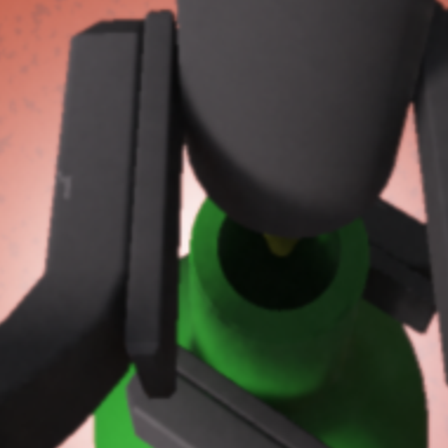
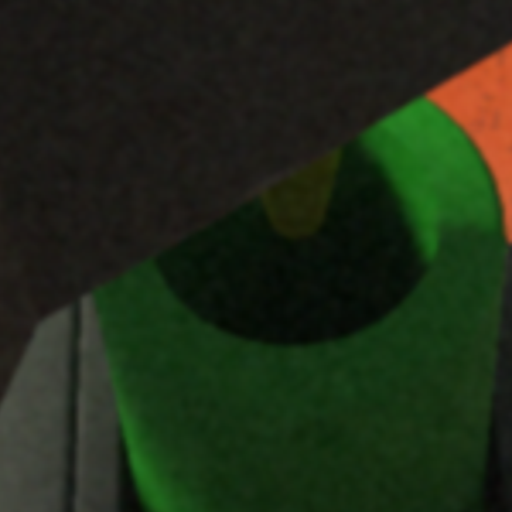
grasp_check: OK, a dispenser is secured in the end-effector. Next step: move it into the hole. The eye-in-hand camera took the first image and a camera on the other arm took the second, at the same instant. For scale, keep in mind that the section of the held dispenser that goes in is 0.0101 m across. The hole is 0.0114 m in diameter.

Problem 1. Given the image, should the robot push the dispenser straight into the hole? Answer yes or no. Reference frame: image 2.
Yes. It's lined up and straight, so slide it straight in.
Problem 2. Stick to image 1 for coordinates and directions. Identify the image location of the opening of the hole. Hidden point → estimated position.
(279, 246)
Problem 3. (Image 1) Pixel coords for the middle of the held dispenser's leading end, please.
(281, 244)
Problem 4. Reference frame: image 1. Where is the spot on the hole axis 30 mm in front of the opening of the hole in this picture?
(296, 85)
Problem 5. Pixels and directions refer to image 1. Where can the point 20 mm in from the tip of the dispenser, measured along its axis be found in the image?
(289, 146)
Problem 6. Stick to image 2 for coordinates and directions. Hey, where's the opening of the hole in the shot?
(292, 216)
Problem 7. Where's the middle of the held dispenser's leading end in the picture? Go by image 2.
(296, 216)
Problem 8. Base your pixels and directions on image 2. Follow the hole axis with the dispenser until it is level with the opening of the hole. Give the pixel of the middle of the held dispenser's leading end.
(297, 218)
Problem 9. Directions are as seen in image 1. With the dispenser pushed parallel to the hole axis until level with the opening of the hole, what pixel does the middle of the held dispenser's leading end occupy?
(281, 245)
